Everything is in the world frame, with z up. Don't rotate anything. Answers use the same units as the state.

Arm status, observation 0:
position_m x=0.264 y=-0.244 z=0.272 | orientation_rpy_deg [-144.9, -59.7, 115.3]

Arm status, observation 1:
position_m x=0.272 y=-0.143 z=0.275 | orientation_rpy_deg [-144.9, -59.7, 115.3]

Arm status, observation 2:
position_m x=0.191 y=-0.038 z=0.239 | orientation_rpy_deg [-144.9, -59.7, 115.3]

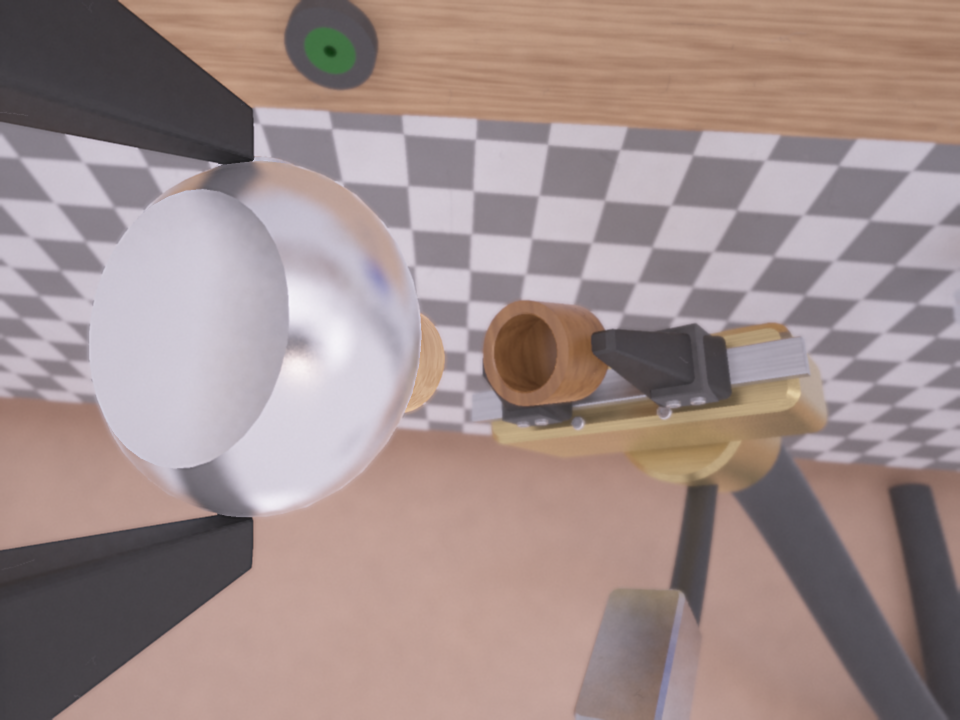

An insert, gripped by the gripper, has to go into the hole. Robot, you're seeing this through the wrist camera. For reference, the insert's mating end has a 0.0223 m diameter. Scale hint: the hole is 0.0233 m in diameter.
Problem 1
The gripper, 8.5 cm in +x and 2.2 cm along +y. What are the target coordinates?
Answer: x=0.276 y=-0.016 z=0.239

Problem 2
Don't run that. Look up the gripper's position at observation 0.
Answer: x=0.264 y=-0.244 z=0.272
